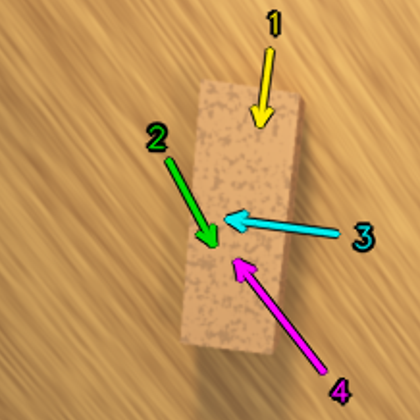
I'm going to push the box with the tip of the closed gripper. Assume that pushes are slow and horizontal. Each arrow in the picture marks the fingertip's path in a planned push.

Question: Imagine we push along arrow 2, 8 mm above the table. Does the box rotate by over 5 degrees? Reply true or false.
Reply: true

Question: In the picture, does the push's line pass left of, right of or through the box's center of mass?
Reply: Left of it

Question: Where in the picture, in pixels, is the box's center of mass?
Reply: (243, 221)

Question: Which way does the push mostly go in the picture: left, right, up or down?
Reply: down

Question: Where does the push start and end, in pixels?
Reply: From (168, 160) to (213, 244)
